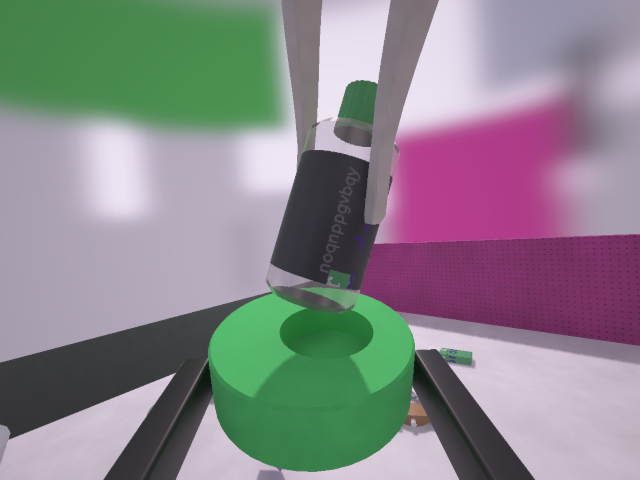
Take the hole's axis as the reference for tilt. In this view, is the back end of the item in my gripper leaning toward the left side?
No
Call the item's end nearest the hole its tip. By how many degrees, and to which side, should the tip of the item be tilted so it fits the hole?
18° to the right
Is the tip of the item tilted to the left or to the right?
The tip is tilted to the left.
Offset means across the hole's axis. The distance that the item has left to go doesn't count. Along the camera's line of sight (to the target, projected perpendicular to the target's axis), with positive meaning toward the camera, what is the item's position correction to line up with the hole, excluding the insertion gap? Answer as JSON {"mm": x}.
{"mm": -4.1}
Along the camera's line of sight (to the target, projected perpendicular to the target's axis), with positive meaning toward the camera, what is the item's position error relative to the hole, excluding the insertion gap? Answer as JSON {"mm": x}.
{"mm": 4.1}
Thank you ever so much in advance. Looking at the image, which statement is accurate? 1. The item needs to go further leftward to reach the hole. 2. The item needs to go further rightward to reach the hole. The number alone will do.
2
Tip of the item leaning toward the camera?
Yes
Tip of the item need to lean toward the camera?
No
